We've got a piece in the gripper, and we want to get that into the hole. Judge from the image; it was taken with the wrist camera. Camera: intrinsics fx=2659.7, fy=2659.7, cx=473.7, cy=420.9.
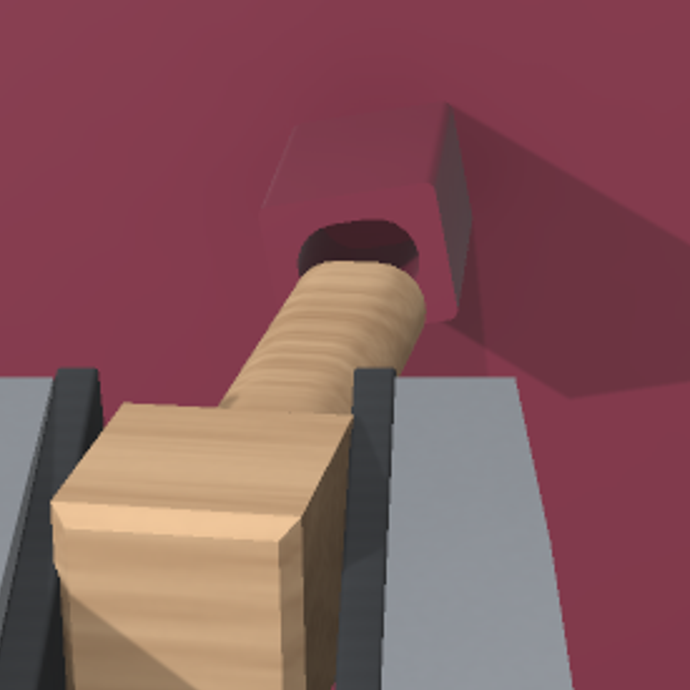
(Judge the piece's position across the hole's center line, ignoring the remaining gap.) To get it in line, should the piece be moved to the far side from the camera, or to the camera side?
To the far side from the camera, 5 mm.

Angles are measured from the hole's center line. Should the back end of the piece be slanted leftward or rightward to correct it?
It should be slanted rightward.

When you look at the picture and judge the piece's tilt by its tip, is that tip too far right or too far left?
The tip is too far right.

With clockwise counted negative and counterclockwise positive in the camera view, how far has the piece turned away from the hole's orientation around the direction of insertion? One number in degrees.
-10°

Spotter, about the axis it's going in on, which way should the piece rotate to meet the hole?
Counterclockwise

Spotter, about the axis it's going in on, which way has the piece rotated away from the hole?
Clockwise

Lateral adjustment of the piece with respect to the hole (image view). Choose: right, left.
Left

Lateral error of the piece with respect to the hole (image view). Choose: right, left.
Right

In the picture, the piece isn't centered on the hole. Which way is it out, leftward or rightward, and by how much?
Rightward, 1 mm
